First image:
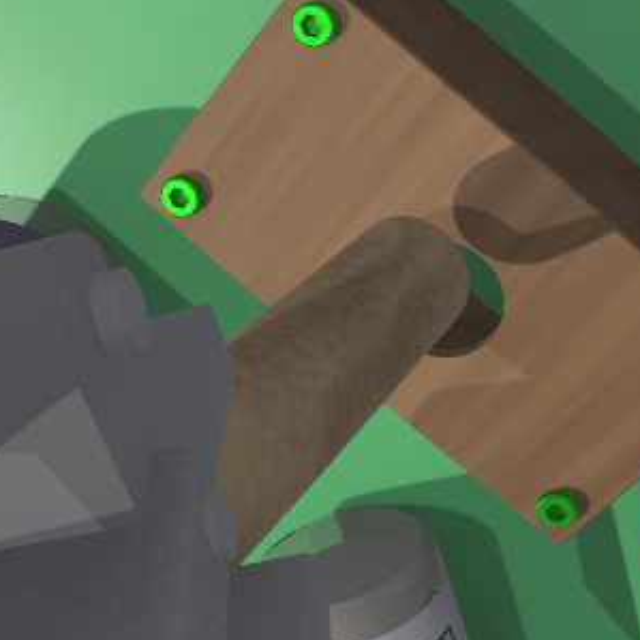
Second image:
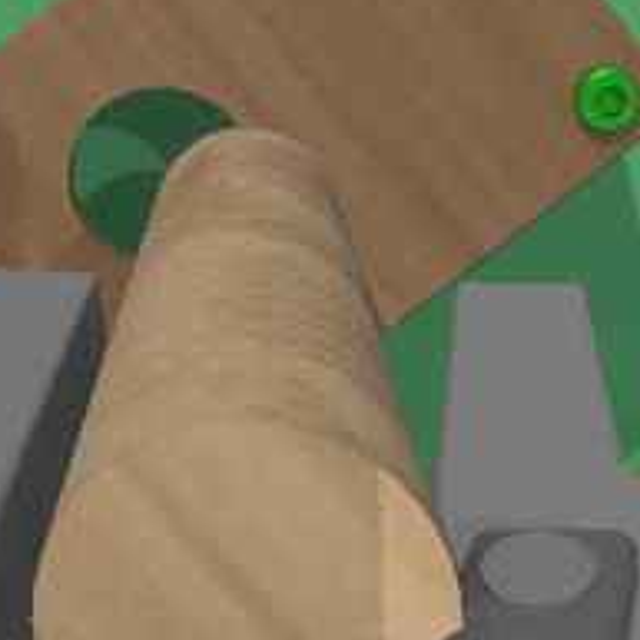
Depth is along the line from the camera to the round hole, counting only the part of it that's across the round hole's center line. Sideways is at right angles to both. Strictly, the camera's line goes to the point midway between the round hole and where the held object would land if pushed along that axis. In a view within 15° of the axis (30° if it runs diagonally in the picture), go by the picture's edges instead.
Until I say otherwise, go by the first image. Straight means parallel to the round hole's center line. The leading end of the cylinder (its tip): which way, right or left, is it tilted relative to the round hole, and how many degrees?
Right, 8°

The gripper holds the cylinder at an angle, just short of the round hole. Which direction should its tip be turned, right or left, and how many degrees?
Left, 8 degrees

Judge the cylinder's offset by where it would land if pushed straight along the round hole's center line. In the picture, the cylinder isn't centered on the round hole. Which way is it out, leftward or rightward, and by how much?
Leftward, 5.2 mm

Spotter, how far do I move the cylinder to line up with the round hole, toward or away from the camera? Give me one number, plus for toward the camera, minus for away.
-6.9 mm

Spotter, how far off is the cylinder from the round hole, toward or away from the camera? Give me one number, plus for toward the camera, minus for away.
+6.9 mm

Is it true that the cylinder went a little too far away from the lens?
No
